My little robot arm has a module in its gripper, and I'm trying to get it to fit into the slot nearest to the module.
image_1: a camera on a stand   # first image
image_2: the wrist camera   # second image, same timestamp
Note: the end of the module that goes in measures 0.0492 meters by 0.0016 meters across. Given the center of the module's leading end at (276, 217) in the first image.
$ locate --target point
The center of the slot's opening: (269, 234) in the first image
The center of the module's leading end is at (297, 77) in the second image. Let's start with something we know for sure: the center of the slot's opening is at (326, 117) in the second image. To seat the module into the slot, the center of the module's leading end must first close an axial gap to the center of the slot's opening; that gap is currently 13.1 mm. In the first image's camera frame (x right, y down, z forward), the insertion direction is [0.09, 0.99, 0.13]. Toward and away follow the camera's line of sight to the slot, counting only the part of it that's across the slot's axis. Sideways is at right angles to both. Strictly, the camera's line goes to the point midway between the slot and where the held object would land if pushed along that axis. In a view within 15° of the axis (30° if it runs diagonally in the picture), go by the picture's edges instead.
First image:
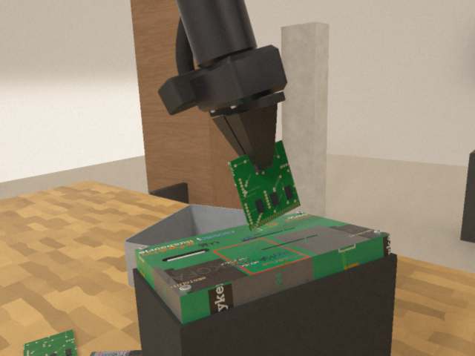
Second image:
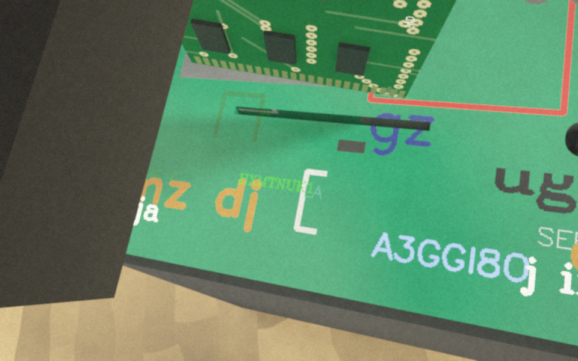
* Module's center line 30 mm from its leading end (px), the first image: (265, 182)
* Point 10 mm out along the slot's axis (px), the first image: (268, 221)
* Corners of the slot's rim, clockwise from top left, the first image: (241, 240), (294, 227), (295, 228), (242, 241)
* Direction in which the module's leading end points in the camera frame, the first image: [0.30, 0.93, 0.23]
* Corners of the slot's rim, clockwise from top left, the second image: (235, 106), (430, 122), (429, 130), (234, 114)
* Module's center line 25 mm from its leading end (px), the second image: (293, 17)
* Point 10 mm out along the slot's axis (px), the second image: (317, 101)
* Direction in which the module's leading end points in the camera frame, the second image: [0.04, 0.21, 0.98]
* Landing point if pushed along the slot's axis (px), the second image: (310, 100)
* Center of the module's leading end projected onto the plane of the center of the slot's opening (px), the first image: (277, 233)

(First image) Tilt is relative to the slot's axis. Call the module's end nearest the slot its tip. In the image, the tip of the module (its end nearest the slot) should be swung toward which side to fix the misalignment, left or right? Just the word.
left

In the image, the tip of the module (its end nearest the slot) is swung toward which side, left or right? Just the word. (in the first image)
right

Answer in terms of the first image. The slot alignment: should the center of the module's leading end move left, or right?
Left

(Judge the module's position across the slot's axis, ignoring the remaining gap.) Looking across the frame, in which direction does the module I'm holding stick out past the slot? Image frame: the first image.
To the right.

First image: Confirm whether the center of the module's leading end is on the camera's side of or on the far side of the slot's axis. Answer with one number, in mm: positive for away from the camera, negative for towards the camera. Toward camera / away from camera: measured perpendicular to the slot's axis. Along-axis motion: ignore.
-1.0

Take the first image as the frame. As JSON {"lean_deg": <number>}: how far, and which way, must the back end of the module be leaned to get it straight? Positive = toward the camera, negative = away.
{"lean_deg": -7}

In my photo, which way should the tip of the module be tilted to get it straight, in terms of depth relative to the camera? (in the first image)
Toward the camera
